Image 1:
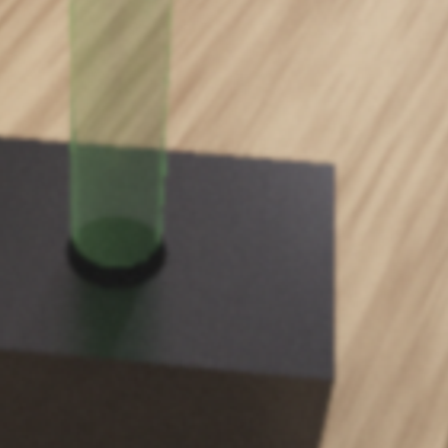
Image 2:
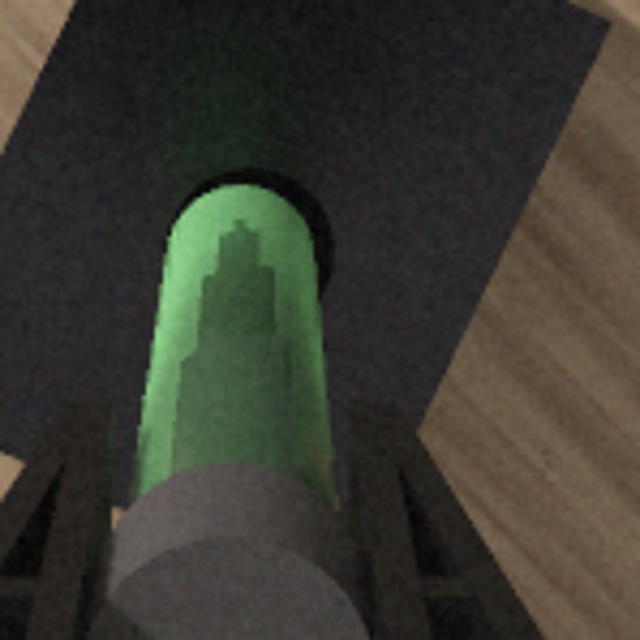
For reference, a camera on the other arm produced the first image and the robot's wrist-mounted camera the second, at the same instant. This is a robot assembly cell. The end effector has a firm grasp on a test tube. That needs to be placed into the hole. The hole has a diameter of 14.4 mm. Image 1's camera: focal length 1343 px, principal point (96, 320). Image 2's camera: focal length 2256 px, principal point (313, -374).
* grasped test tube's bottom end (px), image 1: (116, 237)
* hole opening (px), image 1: (116, 252)
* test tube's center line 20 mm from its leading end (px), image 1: (118, 128)
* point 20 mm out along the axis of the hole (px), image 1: (119, 145)
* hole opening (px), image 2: (250, 252)
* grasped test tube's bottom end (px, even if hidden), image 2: (240, 256)
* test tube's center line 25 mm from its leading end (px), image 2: (237, 350)
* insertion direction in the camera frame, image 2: [-0.03, 0.01, 1.00]
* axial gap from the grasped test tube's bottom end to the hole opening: 2 mm
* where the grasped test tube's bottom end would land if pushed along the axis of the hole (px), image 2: (240, 249)
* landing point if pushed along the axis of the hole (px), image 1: (116, 248)

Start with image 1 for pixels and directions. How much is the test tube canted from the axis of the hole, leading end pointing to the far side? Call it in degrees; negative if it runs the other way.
-0.2

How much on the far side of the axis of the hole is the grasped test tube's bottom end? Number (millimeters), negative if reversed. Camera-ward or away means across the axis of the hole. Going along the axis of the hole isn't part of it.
1

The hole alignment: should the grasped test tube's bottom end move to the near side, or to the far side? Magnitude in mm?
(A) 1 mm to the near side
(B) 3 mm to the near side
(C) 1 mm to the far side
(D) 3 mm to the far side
A
